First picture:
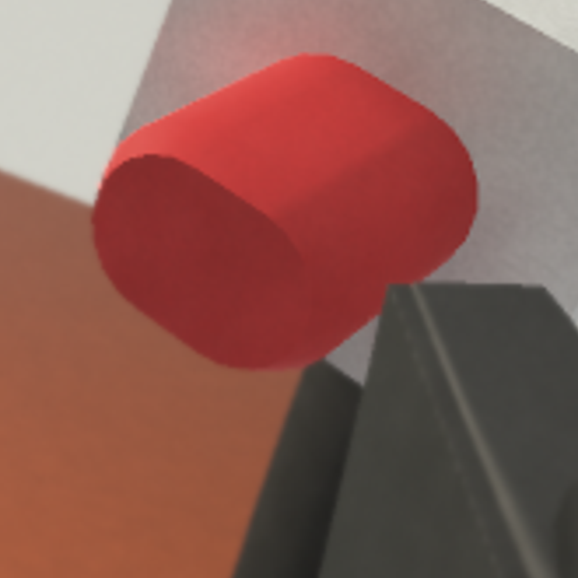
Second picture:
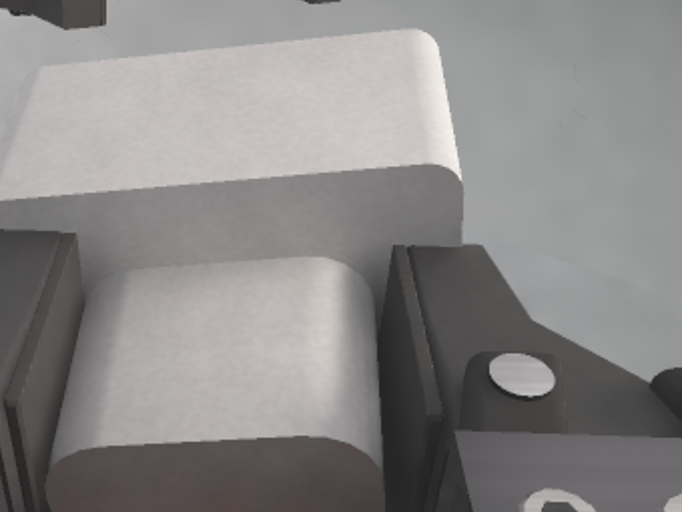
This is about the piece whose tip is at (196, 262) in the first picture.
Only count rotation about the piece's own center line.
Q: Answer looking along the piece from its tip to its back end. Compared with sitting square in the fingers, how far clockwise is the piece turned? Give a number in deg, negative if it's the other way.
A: 8.2
